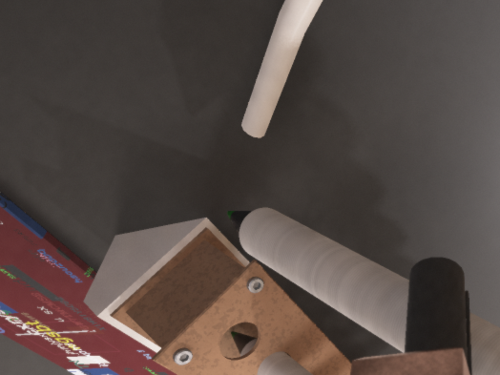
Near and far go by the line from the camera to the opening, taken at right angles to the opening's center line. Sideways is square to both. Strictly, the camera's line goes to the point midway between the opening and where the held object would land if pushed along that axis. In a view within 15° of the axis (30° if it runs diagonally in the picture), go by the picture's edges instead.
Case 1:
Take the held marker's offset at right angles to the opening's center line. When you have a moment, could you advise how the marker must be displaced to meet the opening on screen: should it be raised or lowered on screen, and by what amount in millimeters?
Lowered, 29 mm
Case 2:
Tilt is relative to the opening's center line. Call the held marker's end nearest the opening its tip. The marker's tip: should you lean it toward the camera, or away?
toward
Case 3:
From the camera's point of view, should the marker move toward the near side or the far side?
Toward the far side.
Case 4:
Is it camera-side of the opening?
Yes.
